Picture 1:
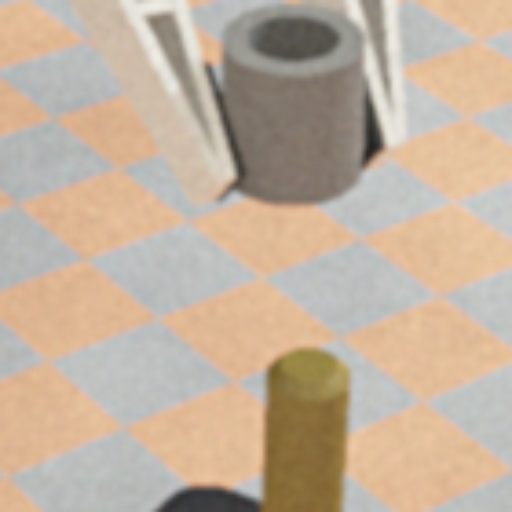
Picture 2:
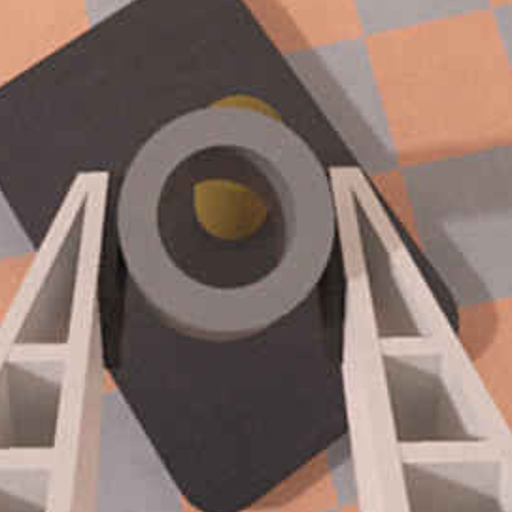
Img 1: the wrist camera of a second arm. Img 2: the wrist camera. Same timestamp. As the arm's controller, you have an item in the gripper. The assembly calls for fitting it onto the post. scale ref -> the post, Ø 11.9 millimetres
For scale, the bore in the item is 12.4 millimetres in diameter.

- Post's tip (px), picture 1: [309, 363]
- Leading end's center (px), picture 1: [291, 170]
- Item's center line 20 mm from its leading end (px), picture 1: [293, 40]
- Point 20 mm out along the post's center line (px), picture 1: [315, 240]
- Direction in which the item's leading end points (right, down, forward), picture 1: [-0.01, 0.80, 0.60]
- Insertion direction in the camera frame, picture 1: [-0.03, 0.80, 0.59]
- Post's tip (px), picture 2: [241, 139]
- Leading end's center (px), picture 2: [218, 241]
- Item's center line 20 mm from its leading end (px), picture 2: [226, 215]
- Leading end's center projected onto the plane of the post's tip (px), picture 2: [215, 262]
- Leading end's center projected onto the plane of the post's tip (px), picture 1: [286, 302]
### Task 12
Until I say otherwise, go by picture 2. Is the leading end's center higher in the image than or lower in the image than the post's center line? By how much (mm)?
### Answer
Lower, 15 mm
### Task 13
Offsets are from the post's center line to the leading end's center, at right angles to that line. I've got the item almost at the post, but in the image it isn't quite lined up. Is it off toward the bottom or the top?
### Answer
bottom
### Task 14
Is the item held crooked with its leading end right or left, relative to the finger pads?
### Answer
Left
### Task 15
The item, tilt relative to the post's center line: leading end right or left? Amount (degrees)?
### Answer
Left, 1°
